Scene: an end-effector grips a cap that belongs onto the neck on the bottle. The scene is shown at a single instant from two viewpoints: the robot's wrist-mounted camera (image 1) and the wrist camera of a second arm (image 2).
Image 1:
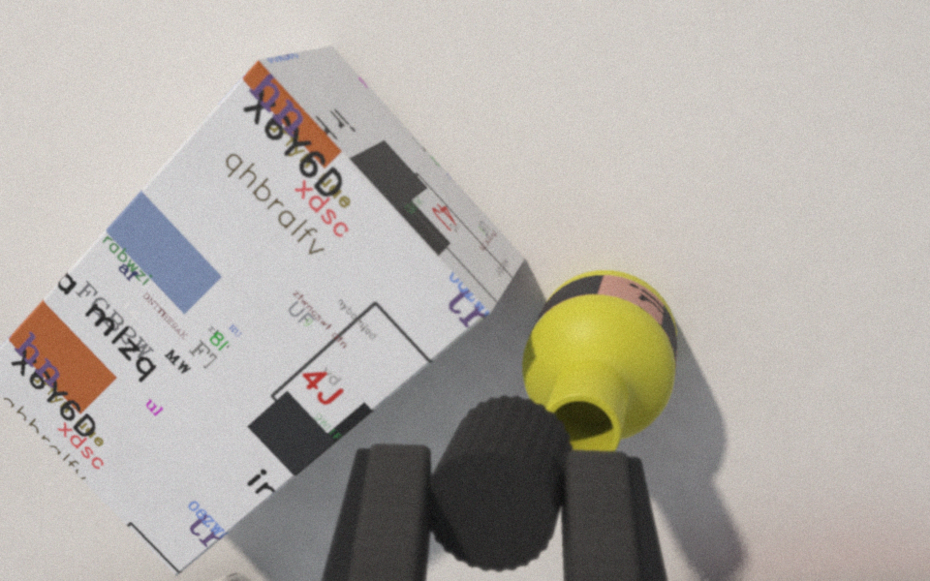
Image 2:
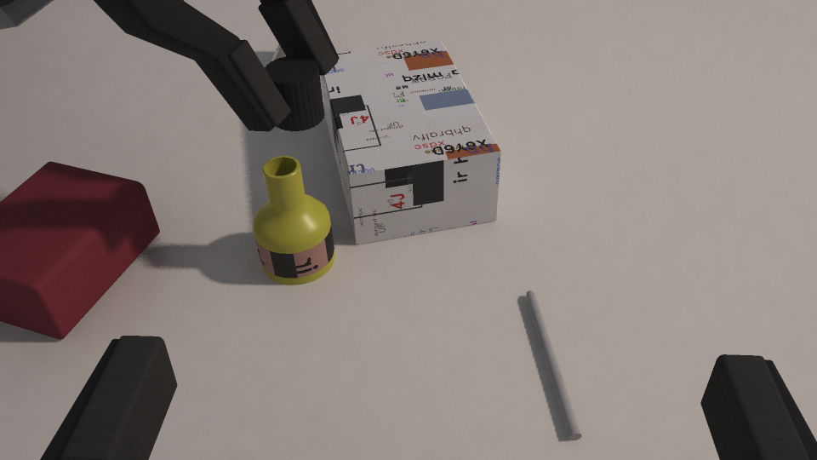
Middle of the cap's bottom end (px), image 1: (513, 450)
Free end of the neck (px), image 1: (581, 430)
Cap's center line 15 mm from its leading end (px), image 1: (494, 498)
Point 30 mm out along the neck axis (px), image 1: (556, 521)
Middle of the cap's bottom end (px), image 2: (298, 116)
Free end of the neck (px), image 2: (281, 166)
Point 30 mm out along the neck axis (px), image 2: (268, 96)
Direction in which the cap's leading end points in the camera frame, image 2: [0.03, 0.74, 0.67]
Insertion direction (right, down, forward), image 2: [0.03, 0.74, 0.67]
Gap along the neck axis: 18 mm
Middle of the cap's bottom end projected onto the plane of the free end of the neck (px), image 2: (304, 157)
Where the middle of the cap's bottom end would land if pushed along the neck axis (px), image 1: (532, 402)
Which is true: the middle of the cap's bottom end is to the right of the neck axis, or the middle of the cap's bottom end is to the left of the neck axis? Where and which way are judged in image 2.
Right
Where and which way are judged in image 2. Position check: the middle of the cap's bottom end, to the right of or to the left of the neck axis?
Right
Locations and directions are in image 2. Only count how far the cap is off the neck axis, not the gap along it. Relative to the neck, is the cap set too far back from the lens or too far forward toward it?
Too far back from the lens, 3 mm.
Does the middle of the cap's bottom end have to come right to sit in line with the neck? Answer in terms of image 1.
Yes
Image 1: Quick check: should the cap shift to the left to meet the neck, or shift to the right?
It should shift to the right.
